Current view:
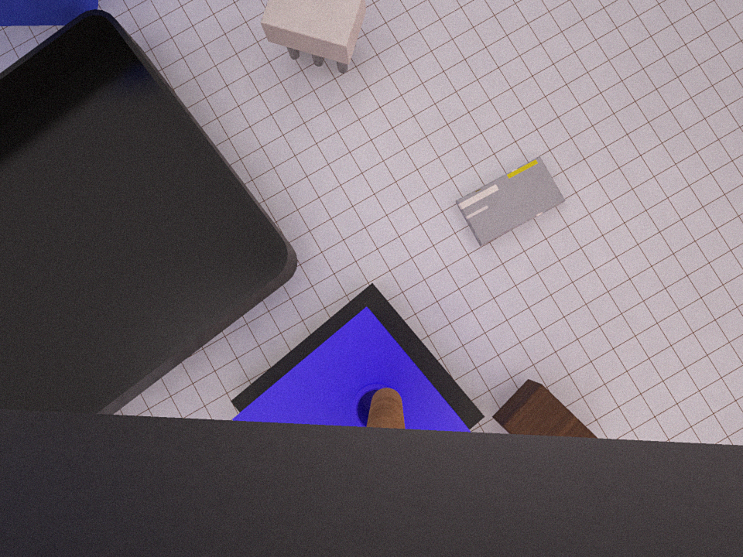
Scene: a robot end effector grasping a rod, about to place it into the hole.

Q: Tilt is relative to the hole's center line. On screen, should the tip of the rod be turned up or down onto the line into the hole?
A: down
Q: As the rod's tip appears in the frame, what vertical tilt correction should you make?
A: Tip tilted down
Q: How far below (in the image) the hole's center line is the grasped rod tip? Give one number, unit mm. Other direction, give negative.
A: -2.4
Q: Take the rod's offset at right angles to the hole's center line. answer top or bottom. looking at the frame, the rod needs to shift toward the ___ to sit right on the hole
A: bottom
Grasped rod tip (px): x=386, y=403
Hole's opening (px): x=377, y=410
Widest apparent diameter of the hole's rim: 40 px
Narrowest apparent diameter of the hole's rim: 39 px
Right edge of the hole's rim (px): x=397, y=410
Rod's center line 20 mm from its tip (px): x=386, y=414
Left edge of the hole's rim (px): x=357, y=409
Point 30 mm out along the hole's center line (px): x=375, y=424
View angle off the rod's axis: 10°
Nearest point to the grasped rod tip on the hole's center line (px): x=377, y=410
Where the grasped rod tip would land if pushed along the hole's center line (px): x=386, y=403
